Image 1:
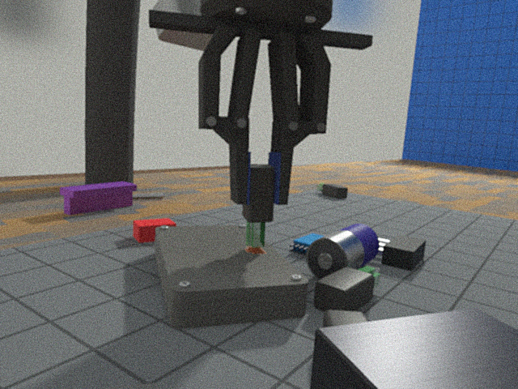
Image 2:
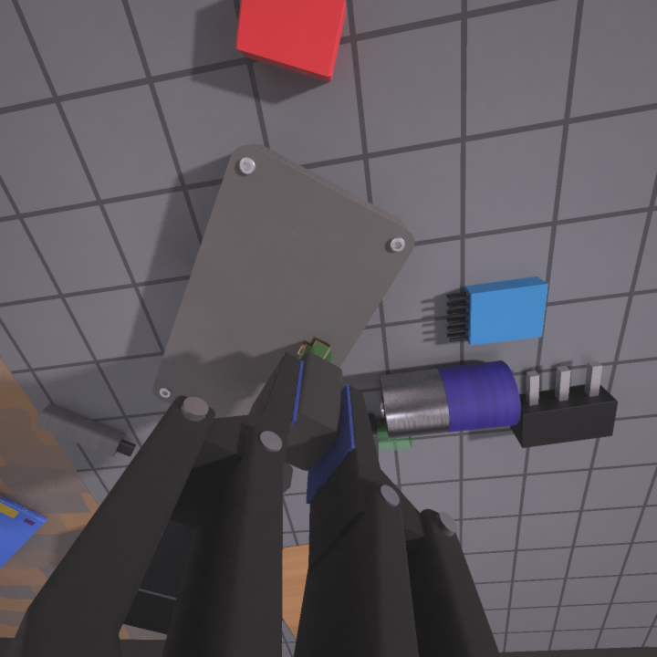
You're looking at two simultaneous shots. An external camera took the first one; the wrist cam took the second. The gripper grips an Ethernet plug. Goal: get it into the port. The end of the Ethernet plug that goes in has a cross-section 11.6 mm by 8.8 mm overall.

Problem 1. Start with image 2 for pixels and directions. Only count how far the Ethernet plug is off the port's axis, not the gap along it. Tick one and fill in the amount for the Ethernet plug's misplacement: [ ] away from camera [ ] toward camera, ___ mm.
Toward camera, 0.9 mm
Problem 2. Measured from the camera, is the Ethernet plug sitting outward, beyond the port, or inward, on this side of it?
Inward
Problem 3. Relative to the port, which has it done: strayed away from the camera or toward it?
toward
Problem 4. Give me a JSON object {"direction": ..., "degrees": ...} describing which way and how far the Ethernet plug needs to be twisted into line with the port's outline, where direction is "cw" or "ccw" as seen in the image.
{"direction": "ccw", "degrees": 4}
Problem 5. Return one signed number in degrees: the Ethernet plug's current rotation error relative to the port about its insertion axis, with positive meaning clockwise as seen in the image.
4
